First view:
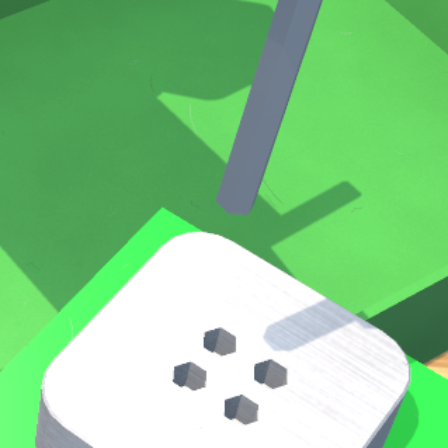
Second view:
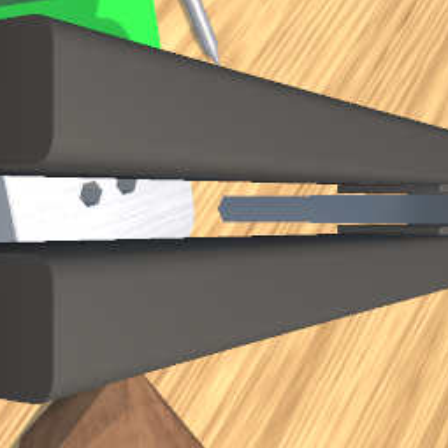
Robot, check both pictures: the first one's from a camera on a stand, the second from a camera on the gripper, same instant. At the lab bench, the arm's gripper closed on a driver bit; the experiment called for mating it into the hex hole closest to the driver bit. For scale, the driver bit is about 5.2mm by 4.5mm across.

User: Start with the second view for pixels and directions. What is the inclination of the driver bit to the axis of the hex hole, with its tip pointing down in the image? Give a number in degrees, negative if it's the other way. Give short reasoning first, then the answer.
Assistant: Tip at (227, 209)
30 mm back along its center line: (360, 209)
If it were straight, that would be at (361, 229)
The difference has a component of 19.8 px up in the image
At about 6.19 px/mm, that's 19.8 / 6.19 = 3.2 mm
Its back end leans asin(3.2 / 30) = 6° that way, so its tip points down in the image
Final answer: 6

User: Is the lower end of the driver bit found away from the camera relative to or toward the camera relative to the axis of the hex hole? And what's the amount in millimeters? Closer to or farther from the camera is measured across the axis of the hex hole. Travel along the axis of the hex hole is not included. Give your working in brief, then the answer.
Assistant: The second view: tip at (227, 209), hex hole at (90, 194)
The first view: tip at (234, 203), hex hole at (189, 376)
Let g be the gap along the axis, d the offset away from the second view's camera, and s the offset downward in the second view
s ≈ -1.1 mm
In the second view it looks 22.7 mm out along the axis: 0.62 g + 0.78 d = 22.7
In the first view it looks 22.6 mm out along the axis: 0.59 g - 0.58 d - 0.57 s = 22.6
Solving: g = 37.0 mm, d = -0.3 mm
Final answer: toward, 0.3 mm

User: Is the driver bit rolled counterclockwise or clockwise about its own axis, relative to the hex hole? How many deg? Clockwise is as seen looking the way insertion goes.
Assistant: clockwise, 17°

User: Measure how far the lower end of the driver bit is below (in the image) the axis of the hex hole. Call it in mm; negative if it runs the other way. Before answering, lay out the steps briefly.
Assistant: Tip at (227, 209), hex hole at (90, 194)
Gap along the axis ≈ 37.0 mm
Pushed straight in, it lands at (89, 188)
Its miss has a component of 5.5 px up in the image
Scale that way ≈ 5.13 px/mm
Offset = 5.5 / 5.13 = 1.1 mm
Final answer: -1.1

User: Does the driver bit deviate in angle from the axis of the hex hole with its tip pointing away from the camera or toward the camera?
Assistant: away

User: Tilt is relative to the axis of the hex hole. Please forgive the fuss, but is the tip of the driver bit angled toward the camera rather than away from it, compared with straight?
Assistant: No

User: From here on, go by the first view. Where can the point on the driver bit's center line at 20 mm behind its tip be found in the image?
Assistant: (273, 84)

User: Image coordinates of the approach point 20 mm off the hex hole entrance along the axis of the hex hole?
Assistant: (210, 291)

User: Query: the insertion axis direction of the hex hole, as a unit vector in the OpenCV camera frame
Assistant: [-0.05, 0.70, 0.71]

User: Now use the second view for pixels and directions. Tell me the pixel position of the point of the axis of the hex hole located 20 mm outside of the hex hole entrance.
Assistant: (161, 205)

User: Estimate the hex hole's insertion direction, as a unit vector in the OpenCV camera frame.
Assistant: [-0.85, -0.11, 0.51]

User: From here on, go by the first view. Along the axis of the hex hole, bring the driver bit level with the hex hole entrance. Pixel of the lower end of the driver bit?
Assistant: (193, 371)
